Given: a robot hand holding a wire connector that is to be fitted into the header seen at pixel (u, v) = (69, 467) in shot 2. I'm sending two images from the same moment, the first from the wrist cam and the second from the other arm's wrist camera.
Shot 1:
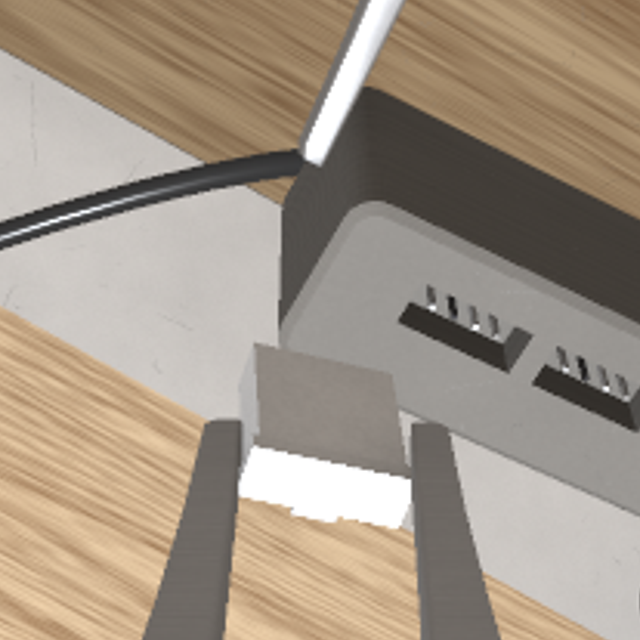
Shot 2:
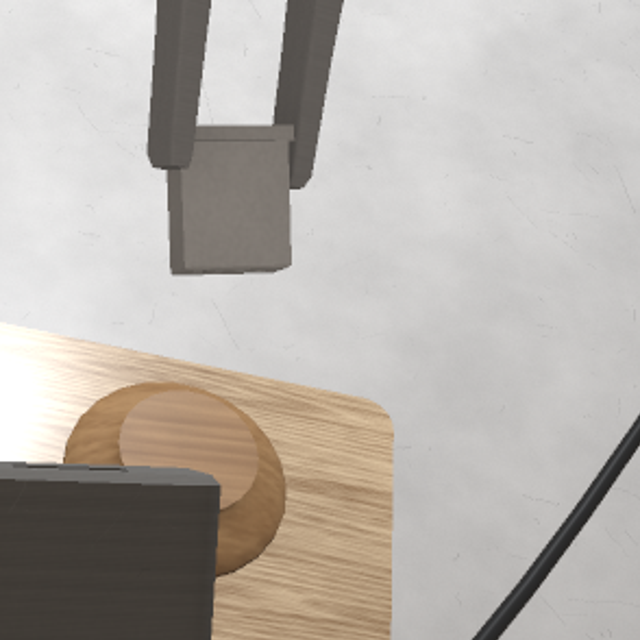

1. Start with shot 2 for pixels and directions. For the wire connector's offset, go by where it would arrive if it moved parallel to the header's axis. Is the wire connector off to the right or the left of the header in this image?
The right
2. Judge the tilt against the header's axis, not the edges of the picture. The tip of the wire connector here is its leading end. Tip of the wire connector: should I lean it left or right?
Left.
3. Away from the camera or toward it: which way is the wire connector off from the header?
away
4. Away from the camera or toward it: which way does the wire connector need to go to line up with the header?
toward
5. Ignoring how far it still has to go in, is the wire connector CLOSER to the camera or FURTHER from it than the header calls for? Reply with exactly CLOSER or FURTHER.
FURTHER
